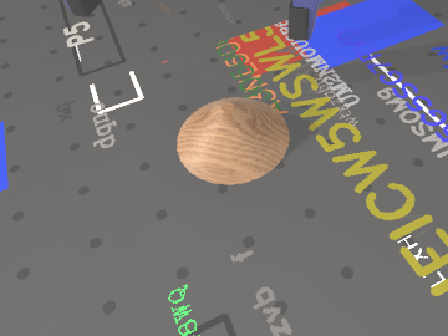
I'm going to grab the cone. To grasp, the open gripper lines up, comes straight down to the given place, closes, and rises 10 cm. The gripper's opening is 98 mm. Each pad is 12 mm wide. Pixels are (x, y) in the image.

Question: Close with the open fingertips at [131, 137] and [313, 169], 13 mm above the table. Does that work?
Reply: No.
